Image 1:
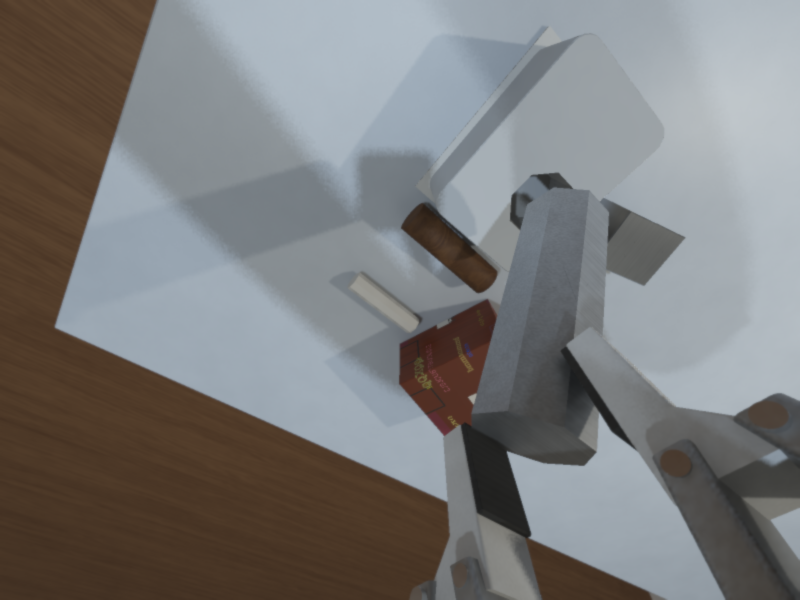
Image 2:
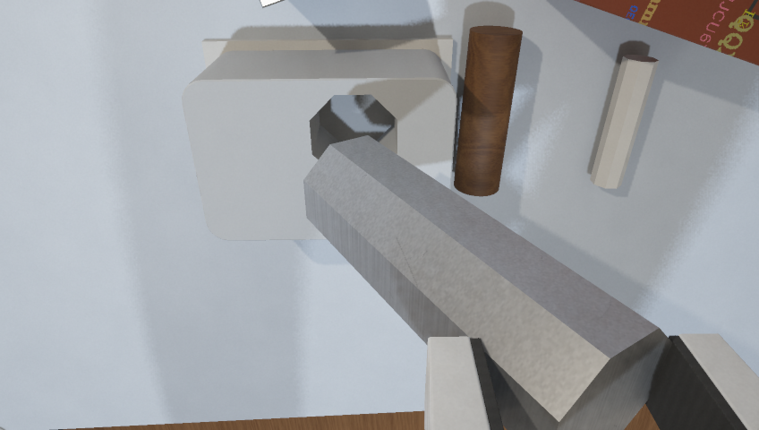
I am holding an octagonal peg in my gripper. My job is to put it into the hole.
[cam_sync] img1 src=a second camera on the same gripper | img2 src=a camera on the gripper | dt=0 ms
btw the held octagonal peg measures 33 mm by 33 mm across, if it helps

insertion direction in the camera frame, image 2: [-0.01, -0.50, 0.87]
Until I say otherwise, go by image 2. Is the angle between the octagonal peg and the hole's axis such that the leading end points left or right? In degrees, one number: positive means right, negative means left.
-32
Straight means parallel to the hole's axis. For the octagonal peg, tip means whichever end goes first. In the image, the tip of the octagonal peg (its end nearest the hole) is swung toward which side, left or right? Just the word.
left
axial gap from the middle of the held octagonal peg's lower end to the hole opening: 34.3 mm
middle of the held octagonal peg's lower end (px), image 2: (350, 186)
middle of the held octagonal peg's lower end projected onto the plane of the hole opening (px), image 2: (353, 146)
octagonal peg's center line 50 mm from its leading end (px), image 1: (549, 305)
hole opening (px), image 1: (541, 205)
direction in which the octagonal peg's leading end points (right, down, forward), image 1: [0.36, -0.75, 0.55]
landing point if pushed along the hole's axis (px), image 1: (537, 201)
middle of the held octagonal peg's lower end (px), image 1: (563, 220)
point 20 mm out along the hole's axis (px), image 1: (555, 216)
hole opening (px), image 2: (354, 137)
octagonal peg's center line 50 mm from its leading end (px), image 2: (444, 264)
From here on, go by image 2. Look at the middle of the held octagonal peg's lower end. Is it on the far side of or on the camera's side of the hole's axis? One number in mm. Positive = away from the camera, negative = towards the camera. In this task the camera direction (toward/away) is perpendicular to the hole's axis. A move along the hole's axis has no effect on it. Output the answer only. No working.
+3.6
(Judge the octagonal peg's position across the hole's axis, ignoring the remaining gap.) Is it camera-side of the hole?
No.
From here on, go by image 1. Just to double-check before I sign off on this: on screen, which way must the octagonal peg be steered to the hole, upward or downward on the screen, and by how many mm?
Downward, 2.4 mm
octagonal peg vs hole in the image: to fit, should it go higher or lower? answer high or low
low
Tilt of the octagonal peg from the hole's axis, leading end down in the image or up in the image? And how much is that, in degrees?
up, 22°
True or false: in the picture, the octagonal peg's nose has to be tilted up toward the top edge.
False
